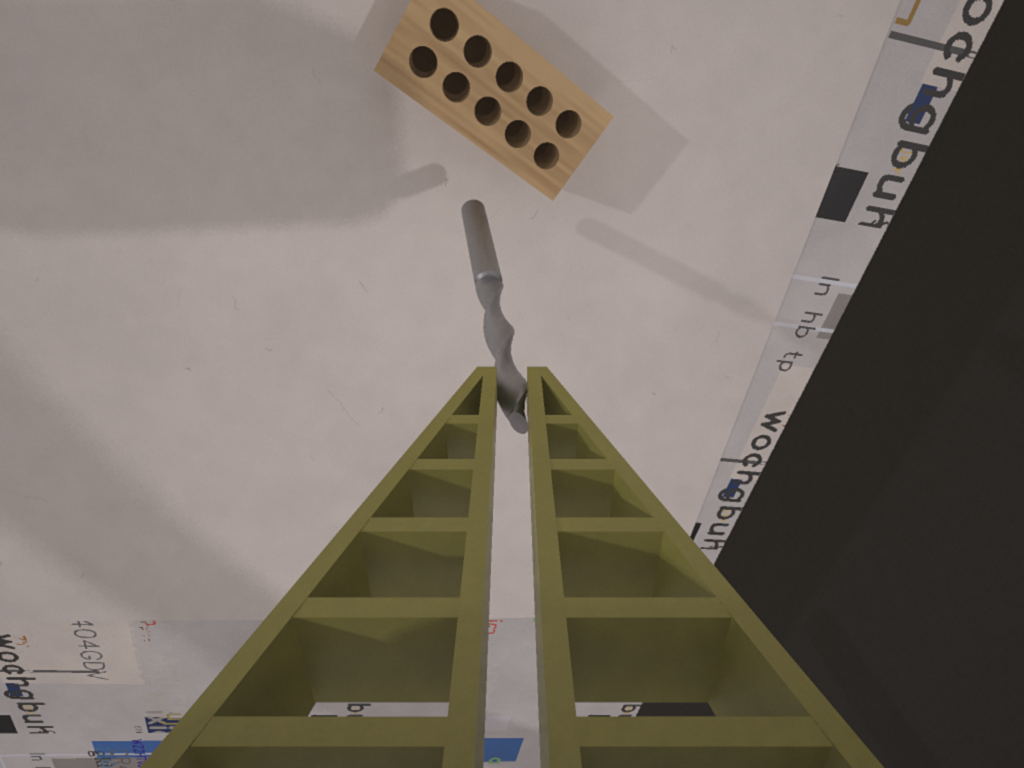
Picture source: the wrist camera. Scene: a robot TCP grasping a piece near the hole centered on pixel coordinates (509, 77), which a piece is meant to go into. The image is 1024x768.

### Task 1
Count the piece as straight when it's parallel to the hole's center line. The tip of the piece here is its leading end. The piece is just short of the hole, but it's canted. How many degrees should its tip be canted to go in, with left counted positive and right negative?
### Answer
-2.9°
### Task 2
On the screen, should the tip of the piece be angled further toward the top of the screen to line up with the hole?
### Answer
No
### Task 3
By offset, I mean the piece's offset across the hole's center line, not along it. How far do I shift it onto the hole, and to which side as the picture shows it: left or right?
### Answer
12.4 mm to the right
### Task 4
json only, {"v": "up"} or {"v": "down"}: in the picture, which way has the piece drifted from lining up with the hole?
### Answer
{"v": "down"}
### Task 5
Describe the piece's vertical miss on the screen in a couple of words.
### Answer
Too far down
